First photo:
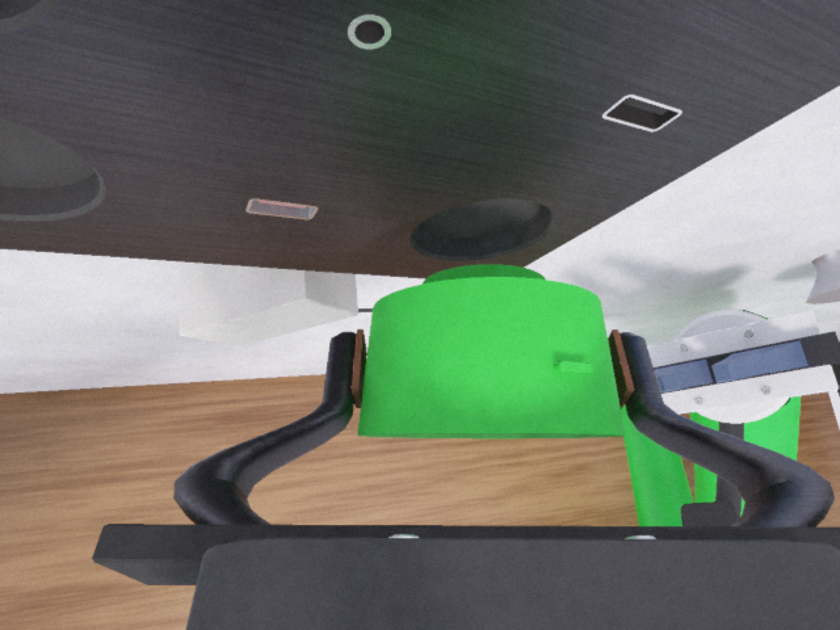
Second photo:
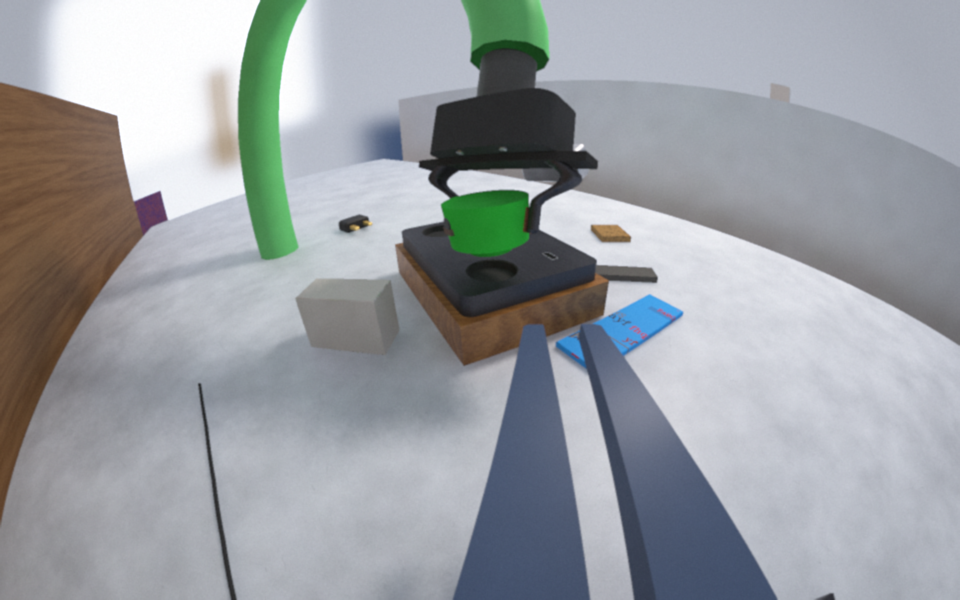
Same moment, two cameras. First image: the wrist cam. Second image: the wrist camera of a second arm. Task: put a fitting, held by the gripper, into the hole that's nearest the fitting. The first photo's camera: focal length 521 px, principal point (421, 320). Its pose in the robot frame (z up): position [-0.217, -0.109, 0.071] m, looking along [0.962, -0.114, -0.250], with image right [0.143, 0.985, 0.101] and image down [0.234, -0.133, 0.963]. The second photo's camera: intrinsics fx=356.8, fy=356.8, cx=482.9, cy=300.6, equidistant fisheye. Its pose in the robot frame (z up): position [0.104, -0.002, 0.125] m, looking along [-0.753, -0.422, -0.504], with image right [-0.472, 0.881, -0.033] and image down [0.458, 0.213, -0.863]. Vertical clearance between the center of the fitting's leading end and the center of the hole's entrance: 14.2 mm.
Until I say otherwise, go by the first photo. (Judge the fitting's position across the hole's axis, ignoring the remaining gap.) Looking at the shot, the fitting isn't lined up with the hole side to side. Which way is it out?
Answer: Left
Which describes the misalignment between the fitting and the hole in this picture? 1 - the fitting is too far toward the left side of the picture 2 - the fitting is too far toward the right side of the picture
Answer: 1
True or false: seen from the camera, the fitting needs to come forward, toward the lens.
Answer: False
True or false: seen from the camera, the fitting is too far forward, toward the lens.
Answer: True
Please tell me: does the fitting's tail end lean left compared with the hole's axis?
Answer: Yes
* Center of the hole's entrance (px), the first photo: (482, 233)
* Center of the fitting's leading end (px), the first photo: (483, 285)
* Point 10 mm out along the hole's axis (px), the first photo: (487, 271)
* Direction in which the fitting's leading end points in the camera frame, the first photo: [0.00, -0.97, 0.24]
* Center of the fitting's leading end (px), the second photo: (491, 249)
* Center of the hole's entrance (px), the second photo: (491, 269)
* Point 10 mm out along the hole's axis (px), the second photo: (491, 256)
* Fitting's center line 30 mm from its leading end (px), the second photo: (485, 206)
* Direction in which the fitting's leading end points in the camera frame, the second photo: [0.13, 0.88, 0.46]
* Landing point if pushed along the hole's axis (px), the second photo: (491, 268)
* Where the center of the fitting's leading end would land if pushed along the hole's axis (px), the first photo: (475, 230)
